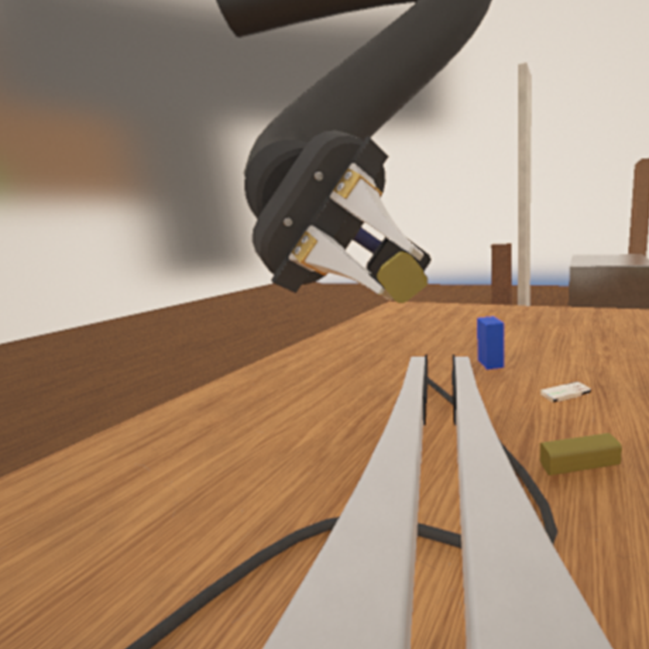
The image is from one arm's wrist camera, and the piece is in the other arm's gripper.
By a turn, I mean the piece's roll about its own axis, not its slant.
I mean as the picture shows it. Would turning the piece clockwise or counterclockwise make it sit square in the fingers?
counterclockwise
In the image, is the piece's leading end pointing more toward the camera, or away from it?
toward
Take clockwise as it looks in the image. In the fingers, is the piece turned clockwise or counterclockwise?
clockwise
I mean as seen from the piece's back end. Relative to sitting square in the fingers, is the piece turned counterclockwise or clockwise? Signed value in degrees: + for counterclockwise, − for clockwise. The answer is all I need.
17
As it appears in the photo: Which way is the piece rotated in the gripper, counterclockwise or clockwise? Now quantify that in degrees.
17° clockwise
